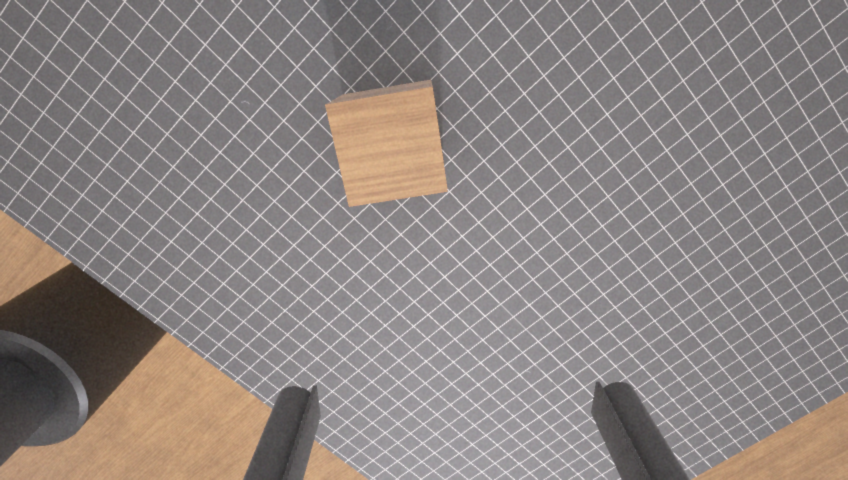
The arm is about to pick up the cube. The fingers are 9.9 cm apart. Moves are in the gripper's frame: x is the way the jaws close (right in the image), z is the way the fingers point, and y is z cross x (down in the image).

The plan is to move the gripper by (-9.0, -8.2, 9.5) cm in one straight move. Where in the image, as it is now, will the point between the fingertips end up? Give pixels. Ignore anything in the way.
(259, 128)

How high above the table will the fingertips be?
1.4 cm

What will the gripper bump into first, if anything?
The cube
